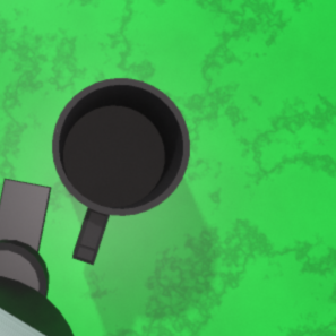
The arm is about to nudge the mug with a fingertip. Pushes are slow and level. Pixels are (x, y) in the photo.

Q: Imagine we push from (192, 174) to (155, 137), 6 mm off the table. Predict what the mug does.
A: It slides, and turns counterclockwise by about 20° (seen from above).
